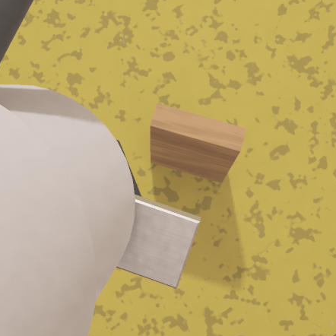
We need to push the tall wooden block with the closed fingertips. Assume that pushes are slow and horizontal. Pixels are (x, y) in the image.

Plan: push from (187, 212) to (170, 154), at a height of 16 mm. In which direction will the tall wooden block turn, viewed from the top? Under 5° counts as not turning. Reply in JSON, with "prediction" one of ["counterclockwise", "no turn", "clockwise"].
{"prediction": "clockwise"}

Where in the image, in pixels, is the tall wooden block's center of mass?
(192, 147)

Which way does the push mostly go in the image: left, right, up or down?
up
